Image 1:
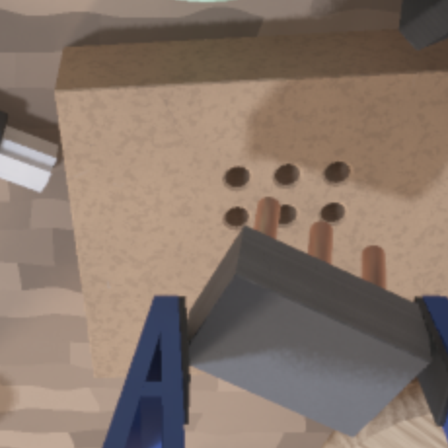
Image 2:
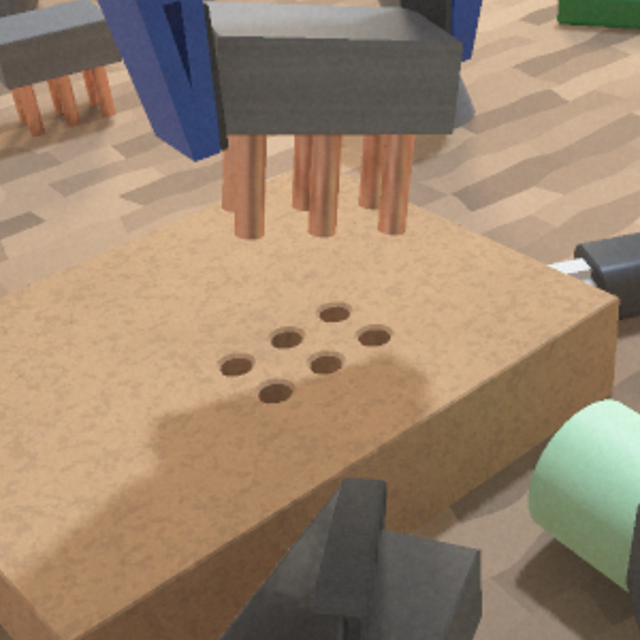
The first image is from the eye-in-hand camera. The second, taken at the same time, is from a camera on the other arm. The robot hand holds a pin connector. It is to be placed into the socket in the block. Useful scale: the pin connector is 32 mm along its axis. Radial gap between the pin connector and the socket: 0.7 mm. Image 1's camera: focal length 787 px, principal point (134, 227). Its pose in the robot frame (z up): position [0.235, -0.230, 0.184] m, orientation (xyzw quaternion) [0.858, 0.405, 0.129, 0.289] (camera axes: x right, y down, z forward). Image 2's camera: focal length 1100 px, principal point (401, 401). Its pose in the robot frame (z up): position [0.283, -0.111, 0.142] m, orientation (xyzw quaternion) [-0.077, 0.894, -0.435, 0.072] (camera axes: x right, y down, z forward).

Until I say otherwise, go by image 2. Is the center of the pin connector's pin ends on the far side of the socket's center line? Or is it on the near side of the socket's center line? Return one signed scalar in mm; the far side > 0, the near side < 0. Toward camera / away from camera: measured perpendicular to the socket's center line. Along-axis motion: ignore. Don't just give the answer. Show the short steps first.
Image 2: leading end at (313, 219), socket at (305, 349)
Image 1: leading end at (306, 249), socket at (286, 196)
Let g be the gap along the axis, d the offset away from image 2's camera, and s the offset to the right in image 2
s ≈ 4.4 mm
In image 2 it looks 21.6 mm out along the axis: 0.82 g + 0.57 d - 0.01 s = 21.6
In image 1 it looks 1.4 mm across the axis (right is positive): -0.75 d - 0.66 s = 1.4
Solving: g = 30.4 mm, d = -5.7 mm
Answer: -5.7
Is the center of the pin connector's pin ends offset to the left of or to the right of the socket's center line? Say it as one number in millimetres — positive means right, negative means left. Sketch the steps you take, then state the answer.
Leading end at (313, 219), socket at (305, 349)
Gap along the axis ≈ 30.2 mm
Pushed straight in, it lands at (331, 364)
Its miss has a component of 23.5 px right
Scale that way ≈ 5.35 px/mm
Offset = 23.5 / 5.35 = 4.4 mm
Answer: 4.4
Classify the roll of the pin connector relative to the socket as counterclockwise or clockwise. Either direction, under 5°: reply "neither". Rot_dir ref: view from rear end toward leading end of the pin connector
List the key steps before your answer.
Across its leading end, its midline runs from (232, 221) to (390, 217)
Matched to the socket, that would run from (247, 234) to (373, 205)
So it's rolled about 25° clockwise
Answer: clockwise
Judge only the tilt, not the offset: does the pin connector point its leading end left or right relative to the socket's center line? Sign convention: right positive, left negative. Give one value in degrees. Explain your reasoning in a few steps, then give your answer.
Leading end at (313, 219)
30 mm back along its center line: (322, 36)
If it were straight, that would be at (291, 43)
The difference has a component of 32.7 px right
At about 6.51 px/mm, that's 32.7 / 6.51 = 5.0 mm
Its rear end leans asin(5.0 / 30) = 10° that way, so its leading end points left
Answer: -10
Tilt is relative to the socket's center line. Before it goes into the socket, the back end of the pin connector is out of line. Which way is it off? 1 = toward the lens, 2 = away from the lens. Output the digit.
2
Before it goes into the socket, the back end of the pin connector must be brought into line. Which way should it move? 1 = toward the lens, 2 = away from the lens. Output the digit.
1
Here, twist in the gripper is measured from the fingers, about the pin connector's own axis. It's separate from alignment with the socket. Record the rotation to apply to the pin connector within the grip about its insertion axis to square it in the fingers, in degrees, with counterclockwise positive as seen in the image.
+22°
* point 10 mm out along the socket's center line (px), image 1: (292, 220)
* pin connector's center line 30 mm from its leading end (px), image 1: (298, 352)
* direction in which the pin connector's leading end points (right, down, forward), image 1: [0.22, -0.60, 0.77]
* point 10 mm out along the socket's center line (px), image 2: (299, 305)
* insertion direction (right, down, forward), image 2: [0.06, 0.79, 0.61]
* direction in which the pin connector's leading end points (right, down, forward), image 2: [-0.09, 0.86, 0.49]
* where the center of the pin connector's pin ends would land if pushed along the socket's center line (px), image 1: (286, 171)
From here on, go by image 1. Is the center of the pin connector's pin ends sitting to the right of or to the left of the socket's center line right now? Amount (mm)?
right, 1.5 mm
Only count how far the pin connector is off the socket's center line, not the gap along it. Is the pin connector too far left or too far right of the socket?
right
